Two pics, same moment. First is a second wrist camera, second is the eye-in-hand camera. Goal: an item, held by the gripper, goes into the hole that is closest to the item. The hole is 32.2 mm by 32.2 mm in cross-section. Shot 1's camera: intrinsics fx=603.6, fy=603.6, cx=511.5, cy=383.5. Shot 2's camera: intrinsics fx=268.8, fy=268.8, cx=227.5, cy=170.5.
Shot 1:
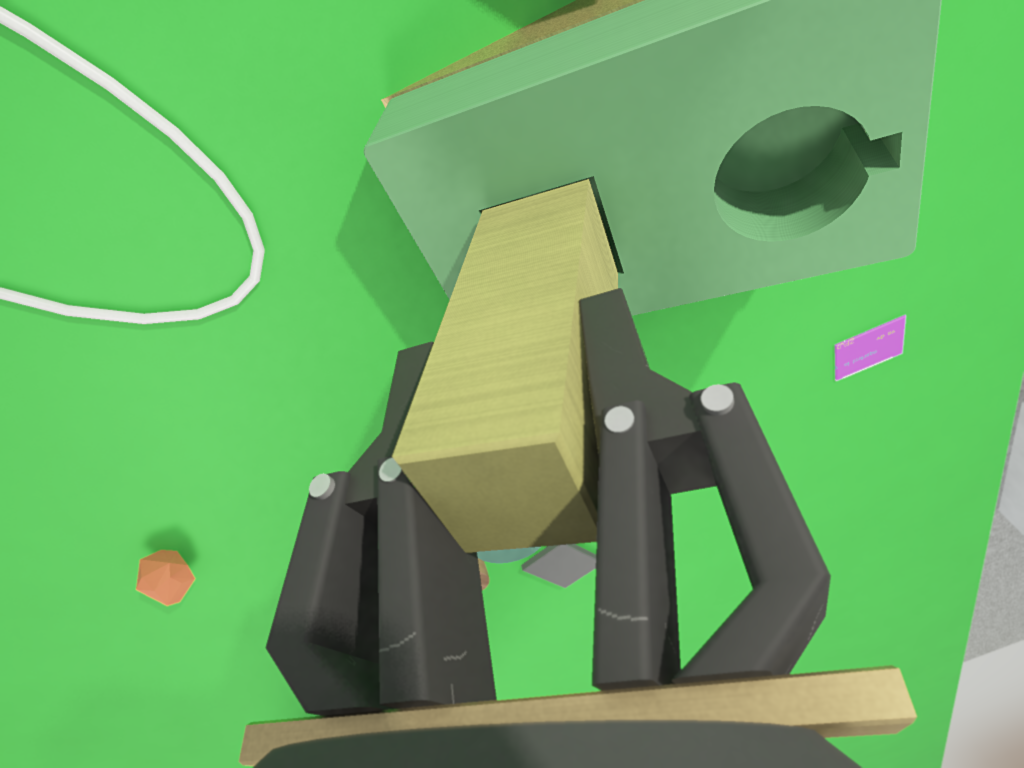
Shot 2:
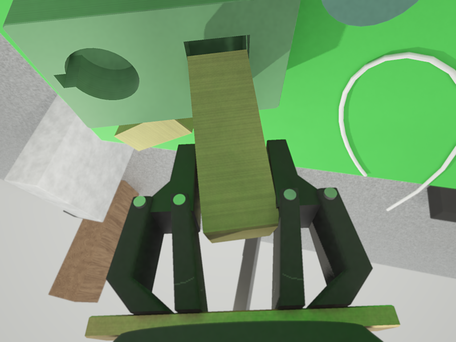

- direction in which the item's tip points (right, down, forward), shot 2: [-0.12, -0.93, 0.36]
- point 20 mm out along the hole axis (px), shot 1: [549, 288]
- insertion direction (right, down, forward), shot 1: [0.10, -0.74, 0.66]
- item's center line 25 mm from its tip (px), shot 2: [224, 111]
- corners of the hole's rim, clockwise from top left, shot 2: [183, 41], [250, 34], [247, 83], [193, 89]
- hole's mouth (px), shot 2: [218, 64]
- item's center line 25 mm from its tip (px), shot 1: [542, 294]
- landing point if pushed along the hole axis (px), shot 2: [218, 68]
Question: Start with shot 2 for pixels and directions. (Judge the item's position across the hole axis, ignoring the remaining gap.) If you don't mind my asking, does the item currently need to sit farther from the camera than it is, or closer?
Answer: closer
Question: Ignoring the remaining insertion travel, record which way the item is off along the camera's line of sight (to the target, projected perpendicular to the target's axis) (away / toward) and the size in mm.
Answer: Away, 2 mm
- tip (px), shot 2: [218, 72]
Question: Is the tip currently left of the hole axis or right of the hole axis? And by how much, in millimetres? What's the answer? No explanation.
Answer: 1 mm left
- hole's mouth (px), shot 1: [553, 243]
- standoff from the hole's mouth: 3 mm
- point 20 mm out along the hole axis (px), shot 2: [222, 93]
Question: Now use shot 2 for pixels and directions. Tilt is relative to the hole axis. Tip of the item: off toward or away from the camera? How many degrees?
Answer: Toward, 5°
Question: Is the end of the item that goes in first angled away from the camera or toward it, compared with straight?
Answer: toward
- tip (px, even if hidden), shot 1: [552, 241]
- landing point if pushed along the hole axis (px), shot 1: [552, 235]
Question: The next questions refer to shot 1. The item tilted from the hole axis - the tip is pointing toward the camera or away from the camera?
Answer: away
